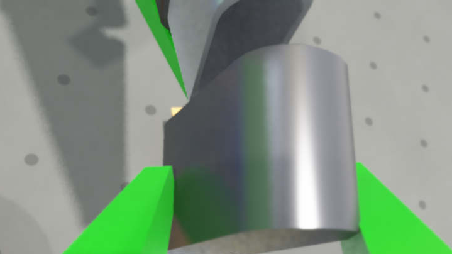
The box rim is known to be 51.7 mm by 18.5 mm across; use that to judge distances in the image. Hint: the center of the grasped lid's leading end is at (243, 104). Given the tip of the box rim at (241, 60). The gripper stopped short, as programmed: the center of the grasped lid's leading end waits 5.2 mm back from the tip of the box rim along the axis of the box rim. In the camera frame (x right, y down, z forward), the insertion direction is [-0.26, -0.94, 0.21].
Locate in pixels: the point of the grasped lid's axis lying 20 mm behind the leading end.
(245, 187)
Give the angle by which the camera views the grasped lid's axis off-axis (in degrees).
66
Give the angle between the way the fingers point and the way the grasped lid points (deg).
40
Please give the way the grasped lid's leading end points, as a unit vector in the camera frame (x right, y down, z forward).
[-0.02, -0.96, 0.27]
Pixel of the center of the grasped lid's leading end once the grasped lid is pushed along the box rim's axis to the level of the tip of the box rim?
(238, 84)
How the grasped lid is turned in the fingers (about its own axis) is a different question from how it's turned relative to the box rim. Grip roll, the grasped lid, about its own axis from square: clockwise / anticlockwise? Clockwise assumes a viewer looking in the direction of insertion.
Clockwise
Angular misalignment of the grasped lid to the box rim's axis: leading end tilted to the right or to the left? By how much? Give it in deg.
14° right
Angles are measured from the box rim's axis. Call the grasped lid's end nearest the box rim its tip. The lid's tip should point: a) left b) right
a
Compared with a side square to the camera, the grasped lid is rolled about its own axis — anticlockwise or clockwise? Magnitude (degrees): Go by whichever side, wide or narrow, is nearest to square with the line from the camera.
31° clockwise
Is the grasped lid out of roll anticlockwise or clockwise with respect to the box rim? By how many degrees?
17° clockwise
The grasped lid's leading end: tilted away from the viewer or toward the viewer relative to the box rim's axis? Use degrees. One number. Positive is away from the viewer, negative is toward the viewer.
4
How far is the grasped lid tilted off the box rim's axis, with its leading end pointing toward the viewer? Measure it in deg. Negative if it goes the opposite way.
-4
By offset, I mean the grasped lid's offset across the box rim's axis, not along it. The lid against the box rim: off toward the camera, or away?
away
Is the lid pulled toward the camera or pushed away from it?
pushed
